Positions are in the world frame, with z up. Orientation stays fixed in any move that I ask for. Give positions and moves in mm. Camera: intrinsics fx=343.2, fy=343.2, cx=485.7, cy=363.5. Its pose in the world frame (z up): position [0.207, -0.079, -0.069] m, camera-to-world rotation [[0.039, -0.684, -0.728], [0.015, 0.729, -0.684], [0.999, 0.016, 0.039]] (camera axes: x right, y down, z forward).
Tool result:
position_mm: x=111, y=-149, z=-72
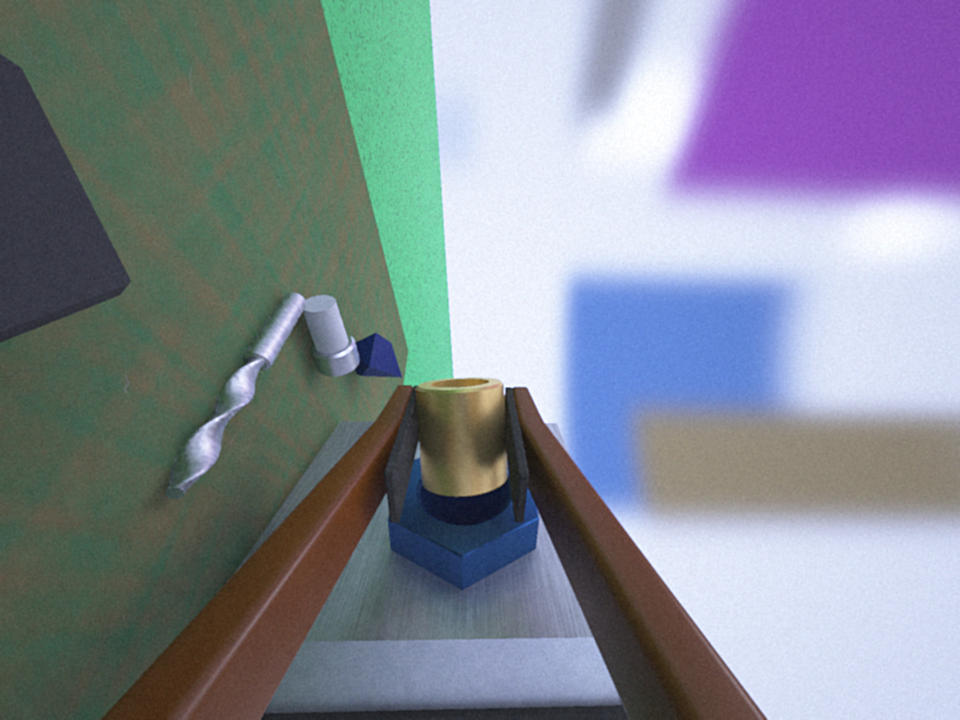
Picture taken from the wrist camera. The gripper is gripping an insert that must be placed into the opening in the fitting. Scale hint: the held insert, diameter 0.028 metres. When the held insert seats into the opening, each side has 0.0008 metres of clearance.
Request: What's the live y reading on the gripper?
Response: -149
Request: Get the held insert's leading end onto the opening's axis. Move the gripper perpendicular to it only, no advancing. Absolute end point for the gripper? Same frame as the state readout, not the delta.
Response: x=111, y=-149, z=-72
